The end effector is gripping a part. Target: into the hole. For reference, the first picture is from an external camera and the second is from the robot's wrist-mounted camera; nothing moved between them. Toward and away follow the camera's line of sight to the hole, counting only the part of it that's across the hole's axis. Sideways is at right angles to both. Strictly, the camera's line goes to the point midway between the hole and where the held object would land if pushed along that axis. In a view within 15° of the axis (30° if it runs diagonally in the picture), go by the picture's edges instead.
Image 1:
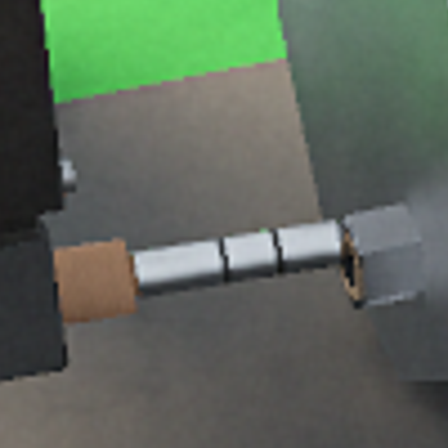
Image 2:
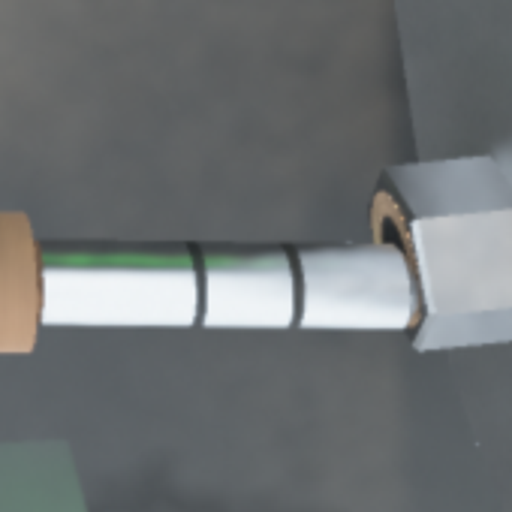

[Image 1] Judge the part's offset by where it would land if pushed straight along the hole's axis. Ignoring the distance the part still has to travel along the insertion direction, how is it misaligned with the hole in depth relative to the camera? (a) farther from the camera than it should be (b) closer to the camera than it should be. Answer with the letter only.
b
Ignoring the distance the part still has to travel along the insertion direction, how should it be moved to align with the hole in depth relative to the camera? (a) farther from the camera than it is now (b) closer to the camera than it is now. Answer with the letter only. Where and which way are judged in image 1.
a
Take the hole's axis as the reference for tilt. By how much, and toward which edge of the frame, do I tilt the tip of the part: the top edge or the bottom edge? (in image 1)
3° toward the top edge
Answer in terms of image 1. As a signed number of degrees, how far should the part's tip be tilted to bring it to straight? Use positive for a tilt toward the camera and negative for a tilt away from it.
-8°
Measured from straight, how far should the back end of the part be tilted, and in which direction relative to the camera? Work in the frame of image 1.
8°, toward the camera
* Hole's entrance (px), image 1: (348, 263)
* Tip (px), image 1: (343, 241)
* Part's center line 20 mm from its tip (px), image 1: (201, 264)
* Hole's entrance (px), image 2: (396, 258)
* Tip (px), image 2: (406, 286)
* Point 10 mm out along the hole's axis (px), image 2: (271, 272)
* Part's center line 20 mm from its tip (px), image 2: (152, 283)
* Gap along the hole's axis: 0.5 mm
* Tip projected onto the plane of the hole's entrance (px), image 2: (412, 285)
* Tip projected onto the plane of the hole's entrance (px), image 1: (346, 241)
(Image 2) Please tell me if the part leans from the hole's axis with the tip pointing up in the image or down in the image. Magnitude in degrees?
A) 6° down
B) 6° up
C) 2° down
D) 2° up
A
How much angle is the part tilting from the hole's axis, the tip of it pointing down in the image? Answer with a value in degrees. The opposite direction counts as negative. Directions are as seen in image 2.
+6
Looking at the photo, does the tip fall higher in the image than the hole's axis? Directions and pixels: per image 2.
No
